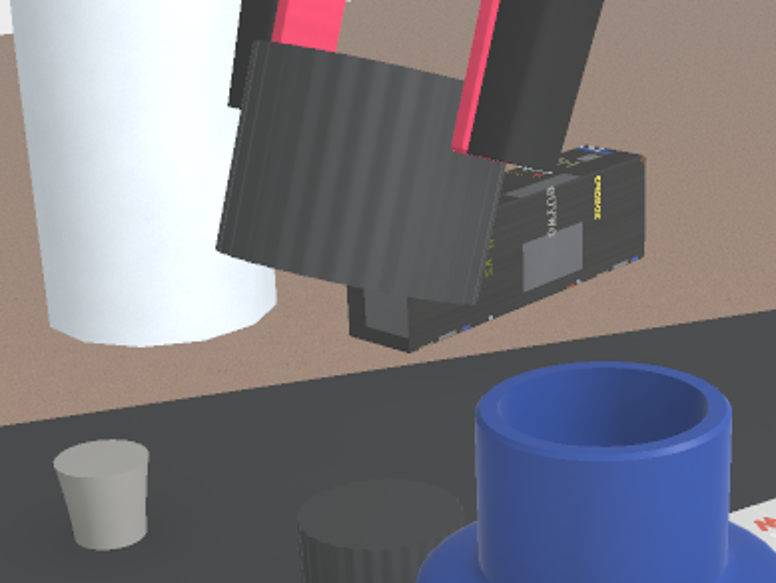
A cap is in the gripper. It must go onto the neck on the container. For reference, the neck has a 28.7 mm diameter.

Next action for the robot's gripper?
Tilt the cap's top 14 deg left and 15 deg toward the camera, pivoting on its bottom. Move the cap 29.6 mm right and 27.6 mm toward the camera. Then slide it straight on.
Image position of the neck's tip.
(602, 405)
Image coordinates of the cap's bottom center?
(346, 276)
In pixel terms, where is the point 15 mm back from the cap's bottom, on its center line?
(370, 155)
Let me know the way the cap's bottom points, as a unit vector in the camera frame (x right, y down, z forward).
[-0.20, 0.96, 0.19]
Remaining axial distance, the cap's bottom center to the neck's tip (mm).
7.2 mm
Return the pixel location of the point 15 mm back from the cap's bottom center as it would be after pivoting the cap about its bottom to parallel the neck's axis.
(339, 156)
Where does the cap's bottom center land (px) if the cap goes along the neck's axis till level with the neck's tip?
(349, 330)
